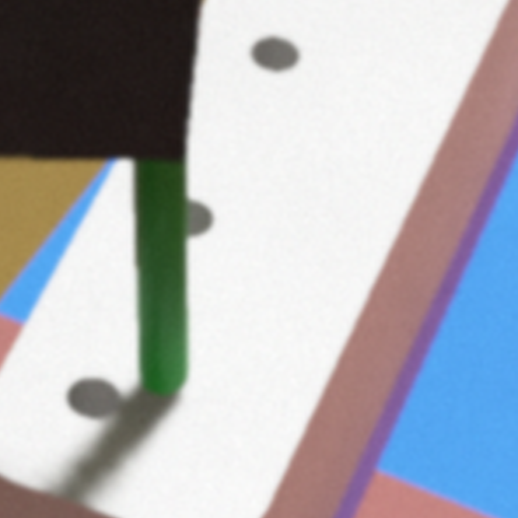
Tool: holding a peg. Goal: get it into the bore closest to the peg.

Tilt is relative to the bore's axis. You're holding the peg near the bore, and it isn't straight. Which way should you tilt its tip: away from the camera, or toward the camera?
toward
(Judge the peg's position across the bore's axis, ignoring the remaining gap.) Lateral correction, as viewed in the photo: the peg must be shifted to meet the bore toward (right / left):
Left
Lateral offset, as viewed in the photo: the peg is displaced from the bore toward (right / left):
Right
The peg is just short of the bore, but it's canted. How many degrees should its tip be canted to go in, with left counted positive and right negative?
+4°
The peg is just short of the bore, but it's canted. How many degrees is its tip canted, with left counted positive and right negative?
-4°
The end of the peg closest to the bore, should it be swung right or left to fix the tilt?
It should be swung left.
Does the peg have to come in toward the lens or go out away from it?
in
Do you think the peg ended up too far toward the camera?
No
